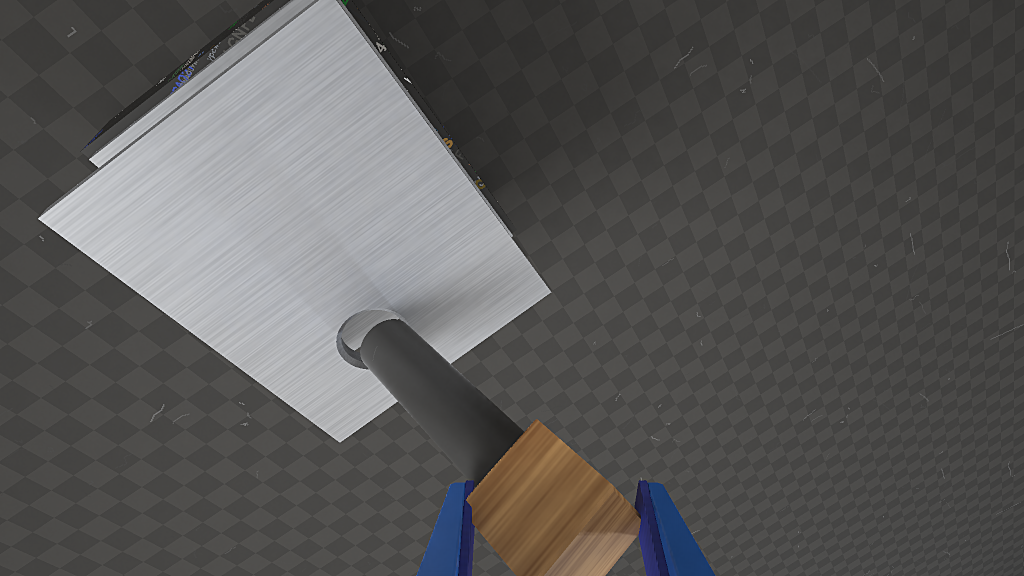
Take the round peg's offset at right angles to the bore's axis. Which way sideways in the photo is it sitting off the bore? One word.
right

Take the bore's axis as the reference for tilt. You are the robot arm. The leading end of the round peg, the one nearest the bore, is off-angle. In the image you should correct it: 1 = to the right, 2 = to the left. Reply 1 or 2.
1

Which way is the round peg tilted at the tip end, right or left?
Left
